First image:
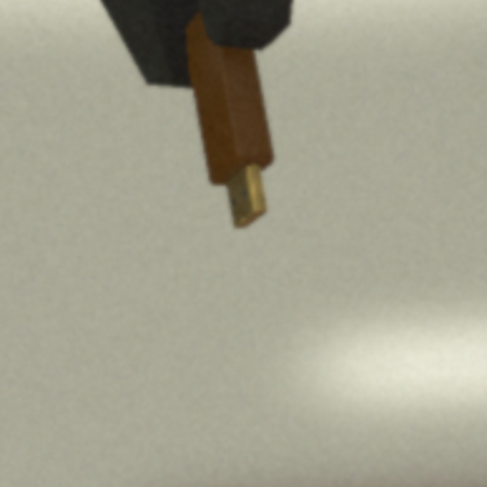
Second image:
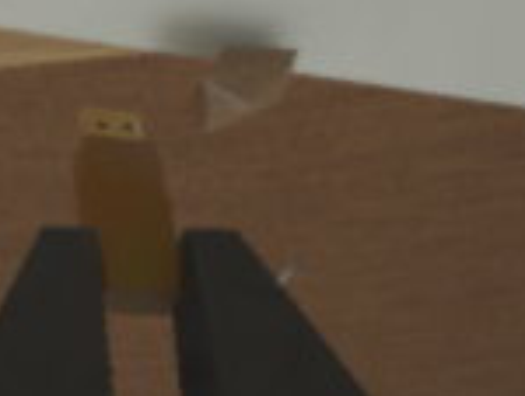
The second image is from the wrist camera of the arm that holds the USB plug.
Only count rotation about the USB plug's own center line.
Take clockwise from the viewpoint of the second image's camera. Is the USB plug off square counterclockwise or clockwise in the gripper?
clockwise

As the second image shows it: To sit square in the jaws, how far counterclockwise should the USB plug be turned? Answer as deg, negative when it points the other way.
7.2
